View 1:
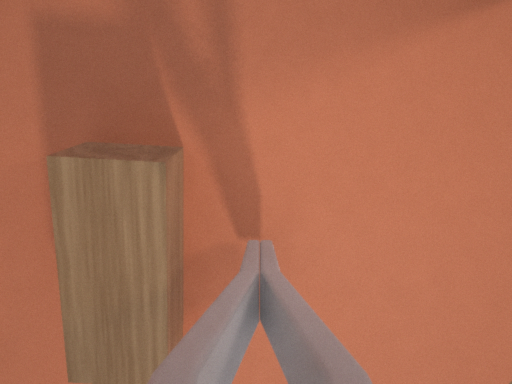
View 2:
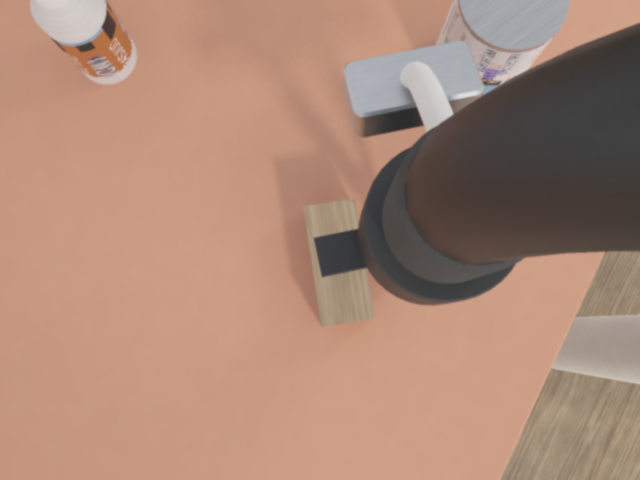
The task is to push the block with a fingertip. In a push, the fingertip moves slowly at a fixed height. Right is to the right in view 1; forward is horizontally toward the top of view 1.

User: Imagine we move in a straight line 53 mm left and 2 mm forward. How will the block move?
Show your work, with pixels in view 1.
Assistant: The push goes from [259, 264] to [124, 257].
In view 1, it goes mostly left.
The center of mass is at [126, 262]. Projected to the push's height, it's at [130, 258].
The push's line passes through the center of mass.
Pushing left, through the center of mass, slides it with almost no turn.
Answer: It slides along with almost no turn.
